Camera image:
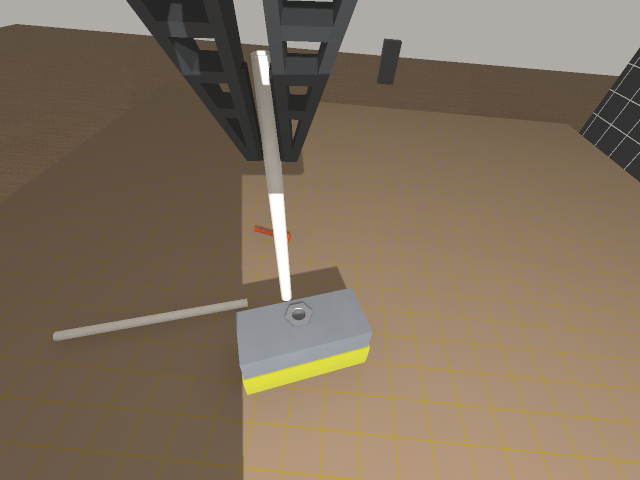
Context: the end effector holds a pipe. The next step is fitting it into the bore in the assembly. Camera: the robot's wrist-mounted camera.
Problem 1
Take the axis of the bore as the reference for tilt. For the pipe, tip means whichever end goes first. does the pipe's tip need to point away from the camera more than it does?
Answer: no
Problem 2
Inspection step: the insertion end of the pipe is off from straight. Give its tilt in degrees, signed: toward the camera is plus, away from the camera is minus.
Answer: -5°
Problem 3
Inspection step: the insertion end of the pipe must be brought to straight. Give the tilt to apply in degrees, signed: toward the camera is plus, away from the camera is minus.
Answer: 5°
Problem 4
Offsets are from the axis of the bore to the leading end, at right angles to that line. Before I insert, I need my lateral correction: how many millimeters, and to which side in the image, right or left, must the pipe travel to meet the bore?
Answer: 7.6 mm, right
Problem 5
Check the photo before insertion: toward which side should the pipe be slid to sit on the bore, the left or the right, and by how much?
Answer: The right, 7.6 mm
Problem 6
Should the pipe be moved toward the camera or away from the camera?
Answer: toward the camera
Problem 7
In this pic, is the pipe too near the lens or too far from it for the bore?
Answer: Too far
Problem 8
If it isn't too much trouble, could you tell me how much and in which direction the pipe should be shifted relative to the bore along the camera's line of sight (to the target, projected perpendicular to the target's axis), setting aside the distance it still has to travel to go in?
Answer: 5.5 mm toward the camera
